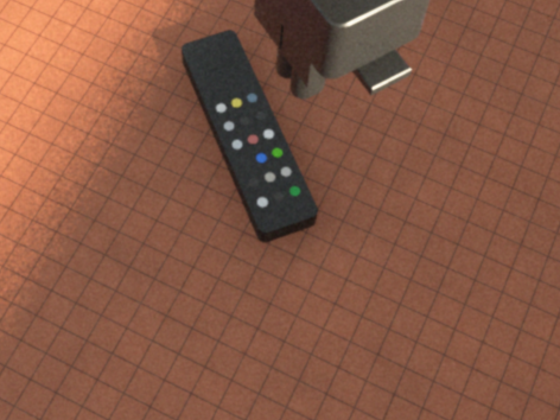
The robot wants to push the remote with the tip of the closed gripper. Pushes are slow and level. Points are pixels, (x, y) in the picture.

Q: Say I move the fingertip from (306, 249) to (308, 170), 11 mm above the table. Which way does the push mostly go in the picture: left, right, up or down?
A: up

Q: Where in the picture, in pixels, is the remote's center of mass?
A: (246, 131)

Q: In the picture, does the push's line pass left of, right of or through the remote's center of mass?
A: Right of it

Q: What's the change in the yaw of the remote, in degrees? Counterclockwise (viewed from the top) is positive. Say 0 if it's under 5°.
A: 17
